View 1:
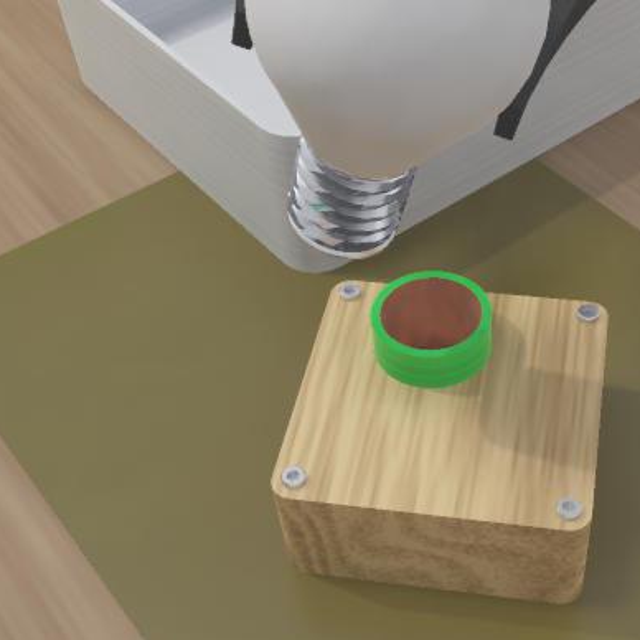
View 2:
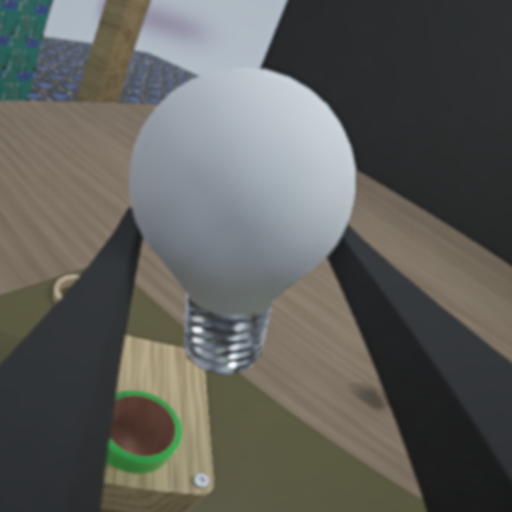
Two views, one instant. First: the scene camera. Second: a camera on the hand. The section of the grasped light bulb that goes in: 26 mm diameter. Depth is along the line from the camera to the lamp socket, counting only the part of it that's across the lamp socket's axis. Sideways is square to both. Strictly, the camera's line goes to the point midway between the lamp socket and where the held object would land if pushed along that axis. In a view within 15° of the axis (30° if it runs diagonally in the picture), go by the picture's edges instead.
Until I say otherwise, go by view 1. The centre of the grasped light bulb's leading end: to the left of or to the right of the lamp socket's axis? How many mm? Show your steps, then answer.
Bottom at [341, 219], lamp socket at [431, 312]
Gap along the axis ≈ 38.6 mm
Pushed straight in, it lands at [355, 337]
Its miss has a component of 76.9 px to the left
Scale that way ≈ 3.9 px/mm
Offset = 76.9 / 3.9 = 19.7 mm
Answer: Left, 19.7 mm
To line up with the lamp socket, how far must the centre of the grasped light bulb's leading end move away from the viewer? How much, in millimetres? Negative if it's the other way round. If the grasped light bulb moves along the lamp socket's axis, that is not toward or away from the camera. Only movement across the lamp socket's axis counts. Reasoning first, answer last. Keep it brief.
View 1: bottom at [341, 219], lamp socket at [431, 312]
View 2: bottom at [223, 347], lamp socket at [140, 424]
Let g be the gap along the axis, d the offset away from view 1's camera, and s the offset to the right in view 1
s ≈ -19.7 mm
In view 1 it looks 22.0 mm out along the axis: 0.71 g + 0.7 d + 0.03 s = 22.0
In view 2 it looks 34.5 mm out along the axis: 0.53 g - 0.7 d - 0.47 s = 34.5
Solving: g = 38.6 mm, d = -6.9 mm
Answer: 6.9
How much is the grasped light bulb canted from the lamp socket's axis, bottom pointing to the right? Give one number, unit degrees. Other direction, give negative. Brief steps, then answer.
Bottom at [341, 219]
50 mm back along its center line: [387, 39]
If it were straight, that would be at [316, 19]
The difference has a component of 69.3 px to the right
At about 5.2 px/mm, that's 69.3 / 5.2 = 13.3 mm
Its top leans asin(13.3 / 50) = 15° that way, so its bottom points to the left
Answer: -15
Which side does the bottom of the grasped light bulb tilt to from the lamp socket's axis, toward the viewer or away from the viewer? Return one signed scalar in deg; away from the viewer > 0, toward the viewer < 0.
6
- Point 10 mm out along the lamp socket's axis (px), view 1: [429, 284]
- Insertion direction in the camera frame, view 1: [0.03, 0.65, 0.76]
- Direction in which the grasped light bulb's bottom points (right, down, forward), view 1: [-0.25, 0.57, 0.78]
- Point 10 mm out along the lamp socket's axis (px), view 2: [147, 411]
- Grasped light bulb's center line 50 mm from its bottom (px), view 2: [238, 212]
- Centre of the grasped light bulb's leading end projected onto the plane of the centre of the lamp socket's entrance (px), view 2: [186, 407]
